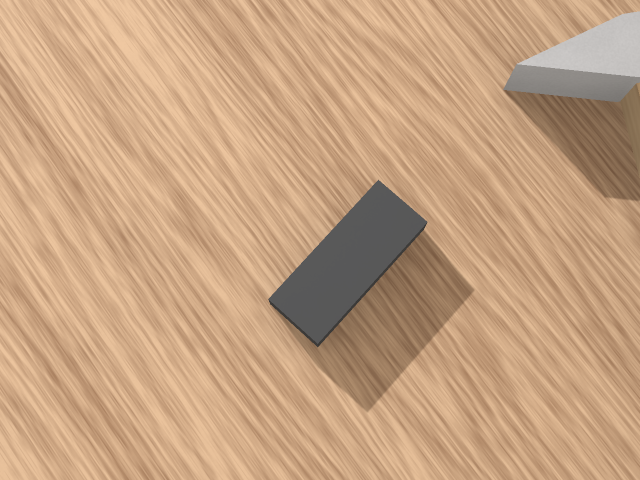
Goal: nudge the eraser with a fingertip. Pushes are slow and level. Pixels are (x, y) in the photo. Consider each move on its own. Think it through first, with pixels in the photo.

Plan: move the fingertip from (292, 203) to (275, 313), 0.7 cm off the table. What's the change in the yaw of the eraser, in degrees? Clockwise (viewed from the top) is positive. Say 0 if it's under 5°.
Center of mass: (348, 263)
Looking along the push, its line passes 2.1 cm right of the center of mass.
Pushing on the right turns it counterclockwise.
Answer: -17

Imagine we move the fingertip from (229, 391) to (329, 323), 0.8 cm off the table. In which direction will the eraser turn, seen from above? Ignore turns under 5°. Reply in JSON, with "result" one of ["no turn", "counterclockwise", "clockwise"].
Center of mass: (348, 263)
Looking along the push, its line passes 1.3 cm right of the center of mass.
Pushing on the right turns it counterclockwise.
Answer: {"result": "counterclockwise"}

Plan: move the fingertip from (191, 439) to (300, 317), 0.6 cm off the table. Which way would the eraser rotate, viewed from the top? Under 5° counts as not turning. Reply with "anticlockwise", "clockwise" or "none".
Center of mass: (348, 263)
The line of the push goes through the center of mass.
That leaves almost no lever to turn it.
Answer: none

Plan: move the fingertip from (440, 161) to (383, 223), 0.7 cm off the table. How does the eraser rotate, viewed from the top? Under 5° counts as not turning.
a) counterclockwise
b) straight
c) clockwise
Center of mass: (348, 263)
The line of the push goes through the center of mass.
That leaves almost no lever to turn it.
Answer: b

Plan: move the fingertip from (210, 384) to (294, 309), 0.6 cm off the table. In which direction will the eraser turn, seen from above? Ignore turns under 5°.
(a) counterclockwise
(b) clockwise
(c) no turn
Center of mass: (348, 263)
The line of the push goes through the center of mass.
That leaves almost no lever to turn it.
Answer: c

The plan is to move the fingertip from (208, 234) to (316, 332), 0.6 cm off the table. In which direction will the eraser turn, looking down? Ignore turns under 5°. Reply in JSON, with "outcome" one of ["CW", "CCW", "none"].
Center of mass: (348, 263)
Looking along the push, its line passes 2.4 cm right of the center of mass.
Pushing on the right turns it counterclockwise.
Answer: {"outcome": "CCW"}
